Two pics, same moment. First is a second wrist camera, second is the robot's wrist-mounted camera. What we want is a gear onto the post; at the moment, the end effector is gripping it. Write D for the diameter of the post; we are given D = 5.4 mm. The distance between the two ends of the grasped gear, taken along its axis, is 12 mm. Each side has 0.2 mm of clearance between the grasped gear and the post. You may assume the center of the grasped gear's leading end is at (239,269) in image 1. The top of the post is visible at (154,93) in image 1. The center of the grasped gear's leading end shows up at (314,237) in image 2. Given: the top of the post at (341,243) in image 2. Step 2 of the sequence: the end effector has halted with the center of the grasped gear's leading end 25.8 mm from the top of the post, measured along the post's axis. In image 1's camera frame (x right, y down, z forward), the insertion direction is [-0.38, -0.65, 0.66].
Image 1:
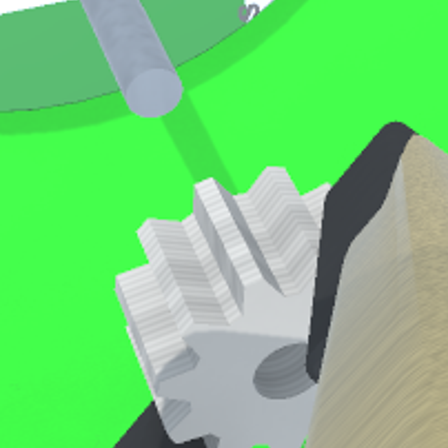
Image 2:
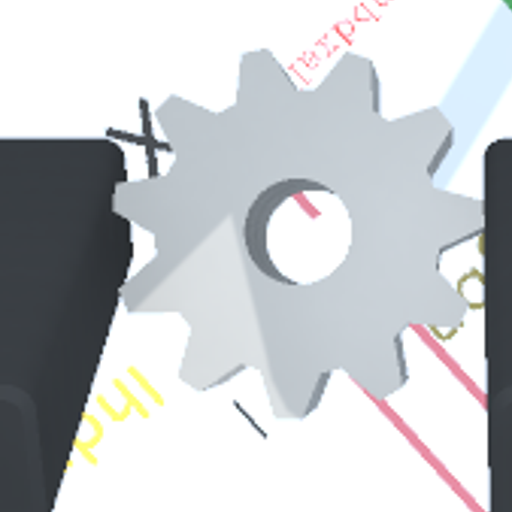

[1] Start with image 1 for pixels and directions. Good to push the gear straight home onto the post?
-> Yes. It's lined up and straight, so guide it straight on.
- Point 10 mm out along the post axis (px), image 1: (184,156)
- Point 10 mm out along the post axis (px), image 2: (332,241)
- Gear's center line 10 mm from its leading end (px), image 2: (300,232)
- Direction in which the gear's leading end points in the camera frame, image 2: [0.00, 0.06, 1.00]
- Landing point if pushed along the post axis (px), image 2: (339,245)
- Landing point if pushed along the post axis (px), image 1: (154,92)

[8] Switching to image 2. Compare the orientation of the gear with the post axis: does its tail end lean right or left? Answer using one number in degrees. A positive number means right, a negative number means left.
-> 0

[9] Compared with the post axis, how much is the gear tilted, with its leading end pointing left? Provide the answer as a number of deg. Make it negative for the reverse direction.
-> 0
